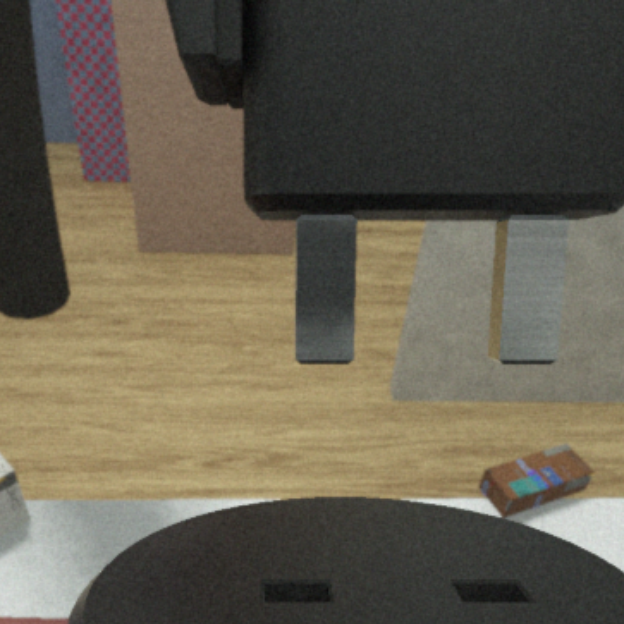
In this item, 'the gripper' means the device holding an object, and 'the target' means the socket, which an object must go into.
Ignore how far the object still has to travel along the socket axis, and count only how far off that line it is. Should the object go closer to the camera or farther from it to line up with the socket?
Closer
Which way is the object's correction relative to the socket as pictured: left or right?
Left
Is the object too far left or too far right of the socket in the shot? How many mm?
Right, 2.2 mm
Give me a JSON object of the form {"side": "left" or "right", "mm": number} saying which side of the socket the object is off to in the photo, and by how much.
{"side": "right", "mm": 2.2}
